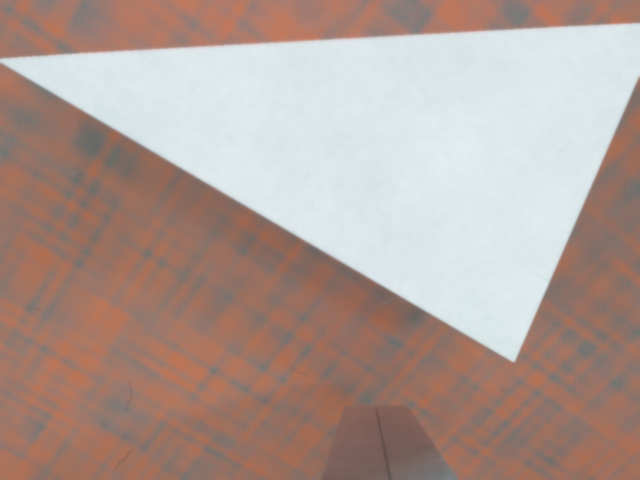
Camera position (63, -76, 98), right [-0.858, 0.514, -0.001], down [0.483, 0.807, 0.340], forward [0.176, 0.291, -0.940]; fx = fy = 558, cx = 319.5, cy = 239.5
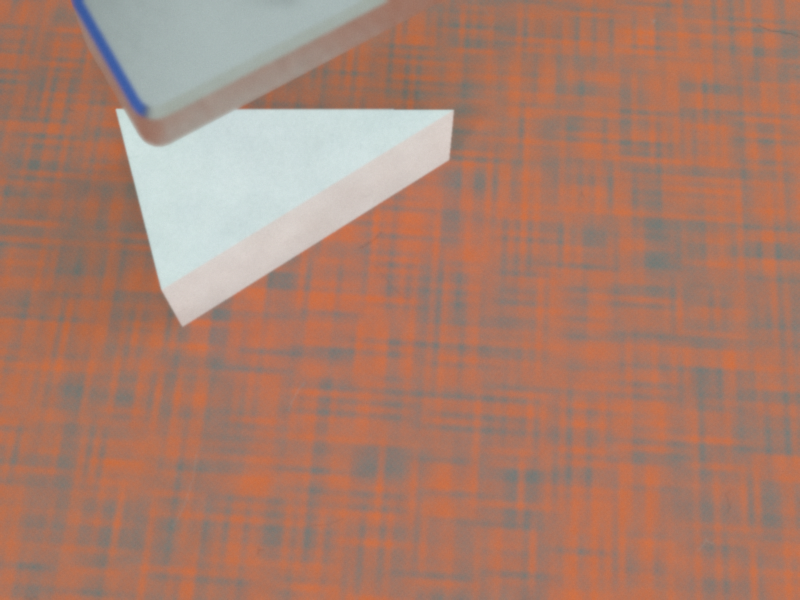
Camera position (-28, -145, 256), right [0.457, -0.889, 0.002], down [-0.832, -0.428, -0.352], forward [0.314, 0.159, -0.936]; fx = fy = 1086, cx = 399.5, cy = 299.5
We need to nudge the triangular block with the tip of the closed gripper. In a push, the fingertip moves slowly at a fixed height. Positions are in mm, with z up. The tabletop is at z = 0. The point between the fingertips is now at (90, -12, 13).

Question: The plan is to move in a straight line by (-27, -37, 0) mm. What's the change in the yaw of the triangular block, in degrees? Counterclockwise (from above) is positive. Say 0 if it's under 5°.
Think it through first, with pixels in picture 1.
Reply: The push goes from (373, 431) to (412, 193).
In picture 1, it goes mostly up.
The center of mass is at (386, 145).
The push's line passes right of the center of mass.
Pushing up, right of the center of mass, turns it counterclockwise.
Answer: 29
